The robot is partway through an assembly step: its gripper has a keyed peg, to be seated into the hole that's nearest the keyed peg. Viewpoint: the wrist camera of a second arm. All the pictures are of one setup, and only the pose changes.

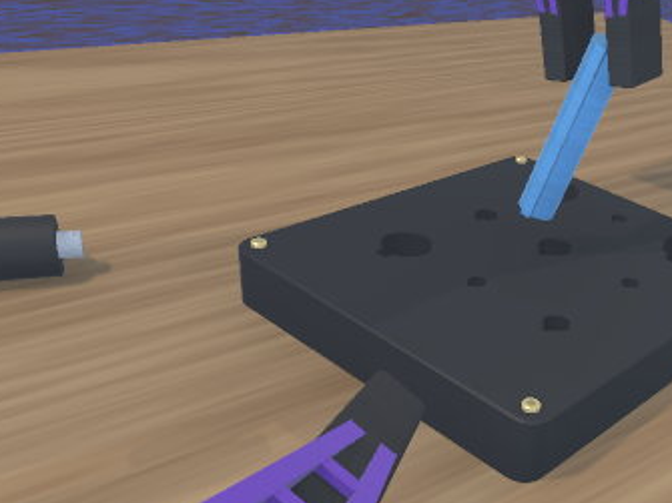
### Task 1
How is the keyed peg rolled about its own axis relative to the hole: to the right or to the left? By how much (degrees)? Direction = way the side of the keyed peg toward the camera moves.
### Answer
11° right
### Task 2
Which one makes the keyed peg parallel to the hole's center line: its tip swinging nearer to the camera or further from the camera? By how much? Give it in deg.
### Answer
3° nearer
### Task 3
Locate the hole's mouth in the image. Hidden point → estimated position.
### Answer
[554, 246]

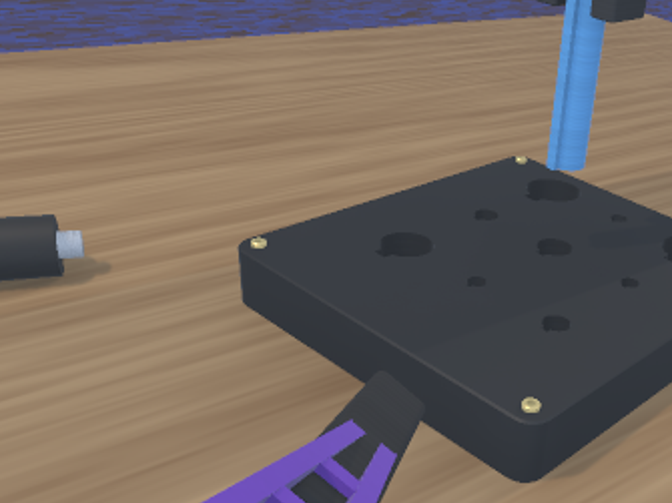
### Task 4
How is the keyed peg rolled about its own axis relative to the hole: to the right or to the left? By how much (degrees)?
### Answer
0°
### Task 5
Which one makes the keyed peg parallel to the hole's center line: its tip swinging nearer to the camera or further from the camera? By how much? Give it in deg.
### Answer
0°
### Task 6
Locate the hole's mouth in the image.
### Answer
[554, 246]

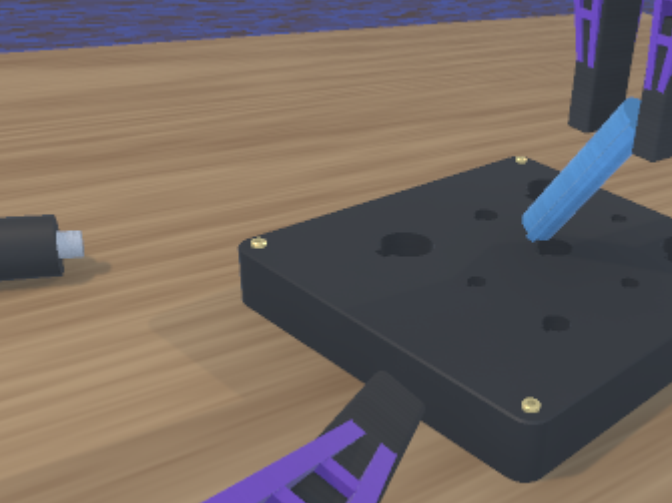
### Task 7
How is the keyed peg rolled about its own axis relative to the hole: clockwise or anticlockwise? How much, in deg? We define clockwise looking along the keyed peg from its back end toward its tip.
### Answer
25° anticlockwise
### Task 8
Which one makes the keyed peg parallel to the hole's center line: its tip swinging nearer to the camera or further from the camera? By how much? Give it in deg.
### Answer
23° nearer
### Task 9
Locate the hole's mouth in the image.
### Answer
[554, 246]

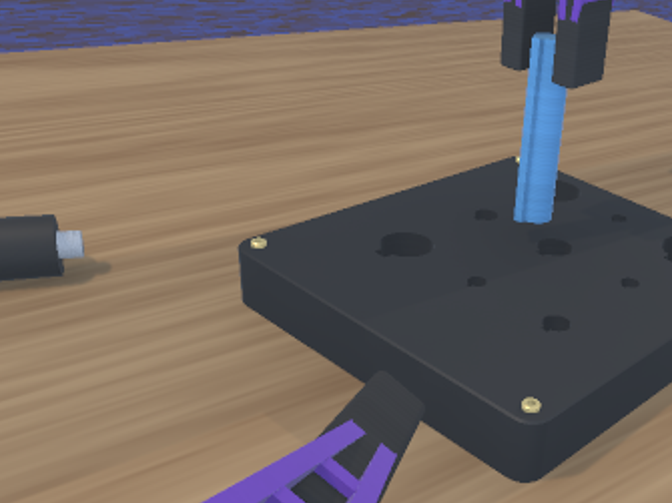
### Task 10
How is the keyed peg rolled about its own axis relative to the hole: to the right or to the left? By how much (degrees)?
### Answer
2° left
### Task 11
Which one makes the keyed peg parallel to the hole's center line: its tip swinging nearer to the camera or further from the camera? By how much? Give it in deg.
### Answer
4° further
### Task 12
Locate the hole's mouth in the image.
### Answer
[554, 246]

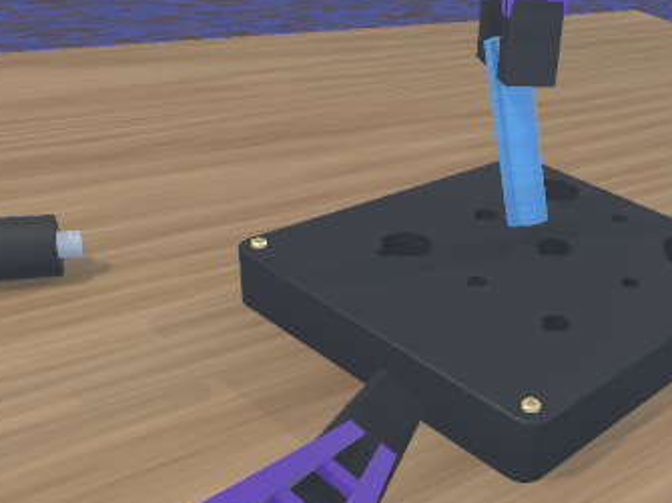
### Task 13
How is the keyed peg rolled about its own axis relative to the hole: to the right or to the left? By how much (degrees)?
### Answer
10° left
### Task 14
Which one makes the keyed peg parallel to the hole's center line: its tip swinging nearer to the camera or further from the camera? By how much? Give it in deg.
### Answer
8° further
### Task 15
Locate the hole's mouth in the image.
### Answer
[554, 246]

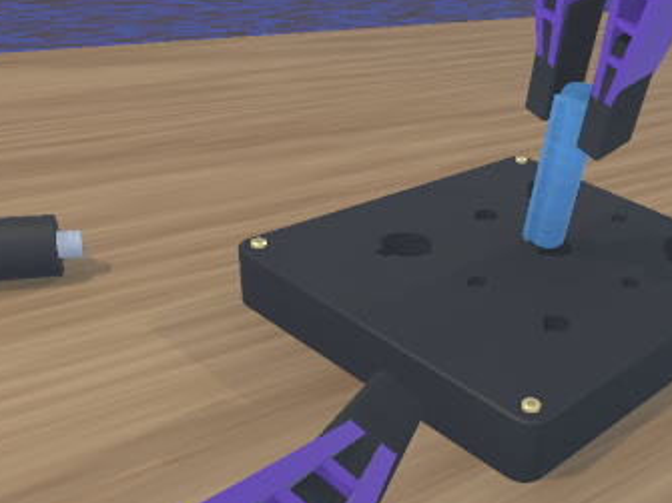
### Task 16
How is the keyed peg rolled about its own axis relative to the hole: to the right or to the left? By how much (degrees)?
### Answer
29° left
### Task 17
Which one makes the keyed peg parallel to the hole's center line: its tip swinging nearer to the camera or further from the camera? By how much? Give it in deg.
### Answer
21° nearer
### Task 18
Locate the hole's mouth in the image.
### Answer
[554, 246]

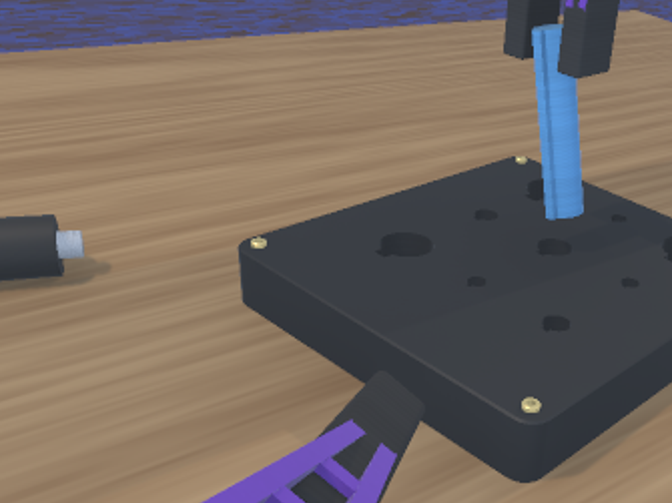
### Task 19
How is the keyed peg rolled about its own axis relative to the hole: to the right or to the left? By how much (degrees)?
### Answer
0°
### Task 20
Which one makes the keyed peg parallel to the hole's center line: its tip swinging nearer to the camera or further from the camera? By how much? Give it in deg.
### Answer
5° further
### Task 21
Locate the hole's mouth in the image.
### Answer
[554, 246]

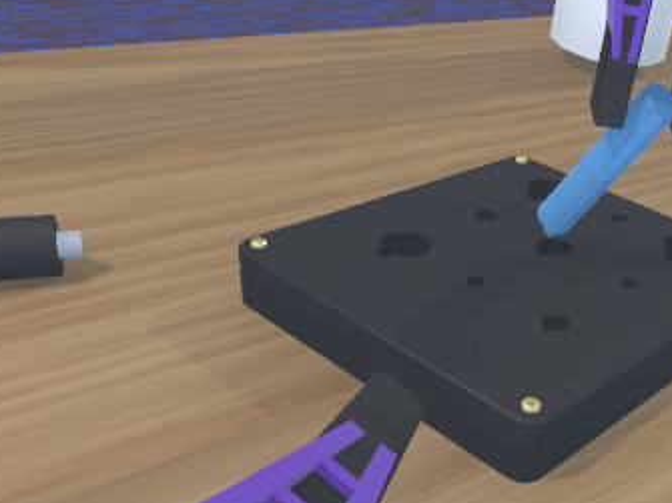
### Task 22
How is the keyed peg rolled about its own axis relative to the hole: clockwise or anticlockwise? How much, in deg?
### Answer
31° anticlockwise
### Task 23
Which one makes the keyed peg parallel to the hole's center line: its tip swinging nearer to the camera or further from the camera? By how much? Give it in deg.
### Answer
20° nearer
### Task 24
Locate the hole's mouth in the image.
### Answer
[554, 246]
